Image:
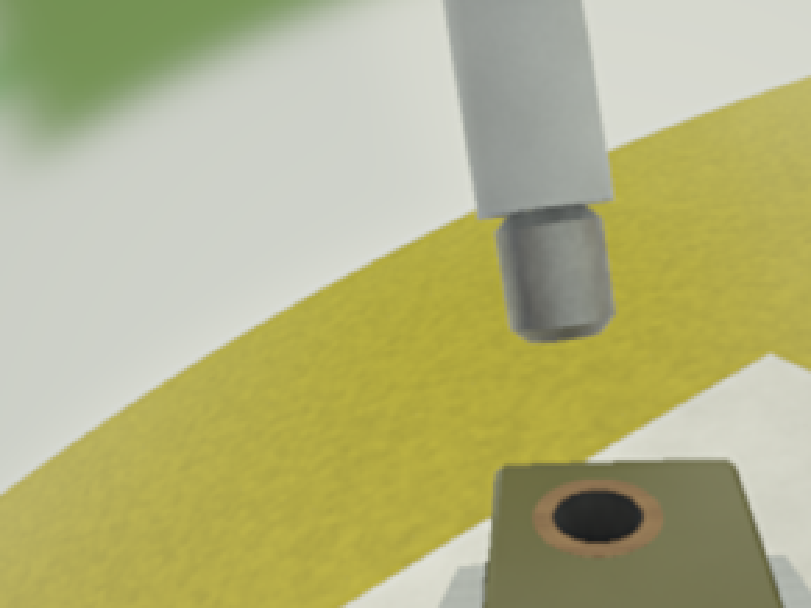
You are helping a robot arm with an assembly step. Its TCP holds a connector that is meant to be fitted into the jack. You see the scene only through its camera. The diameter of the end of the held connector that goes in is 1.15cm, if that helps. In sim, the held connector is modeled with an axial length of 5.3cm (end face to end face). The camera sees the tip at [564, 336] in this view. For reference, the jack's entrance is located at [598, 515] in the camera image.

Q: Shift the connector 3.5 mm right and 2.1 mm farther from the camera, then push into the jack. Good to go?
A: Not yet. Swing the connector's tail end 7° right and 16° closer to the camera, pivoting on its tip. Then make that move, and guide it straight in.
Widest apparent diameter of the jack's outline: 92 px
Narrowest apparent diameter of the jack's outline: 55 px
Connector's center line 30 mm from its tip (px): [523, 65]
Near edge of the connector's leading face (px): [562, 341]
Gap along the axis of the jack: 25.9 mm
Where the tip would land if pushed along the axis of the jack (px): [570, 526]
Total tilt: 17°
